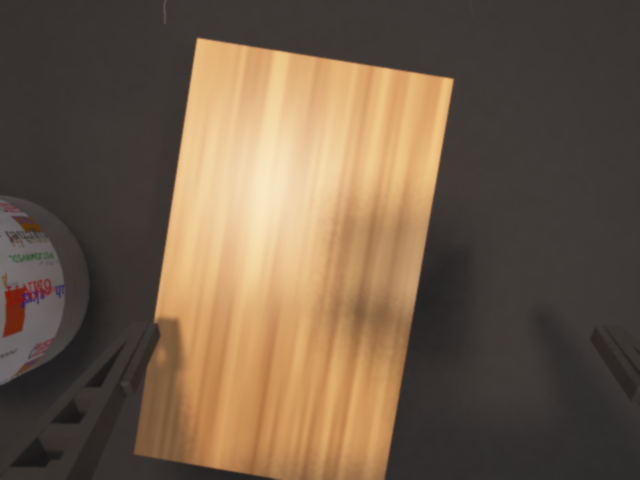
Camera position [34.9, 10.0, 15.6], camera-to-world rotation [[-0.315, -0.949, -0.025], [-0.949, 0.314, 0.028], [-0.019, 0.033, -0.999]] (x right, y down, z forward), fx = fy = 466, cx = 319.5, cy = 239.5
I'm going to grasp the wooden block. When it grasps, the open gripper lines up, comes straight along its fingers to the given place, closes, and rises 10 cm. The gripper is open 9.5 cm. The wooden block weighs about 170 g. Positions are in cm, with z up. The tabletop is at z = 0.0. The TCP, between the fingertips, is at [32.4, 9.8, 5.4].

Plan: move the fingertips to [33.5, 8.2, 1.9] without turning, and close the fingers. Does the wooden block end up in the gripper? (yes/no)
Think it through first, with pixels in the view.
Open fingertips: [240, 248] and [565, 250]
Their height above the table: 1.9 cm
Way in: a finger hits the wooden block at [203, 322].
Answer: no

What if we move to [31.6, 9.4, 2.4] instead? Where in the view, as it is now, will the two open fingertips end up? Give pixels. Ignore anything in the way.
[219, 328] and [553, 330]

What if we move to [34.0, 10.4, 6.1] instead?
[98, 271] and [563, 274]
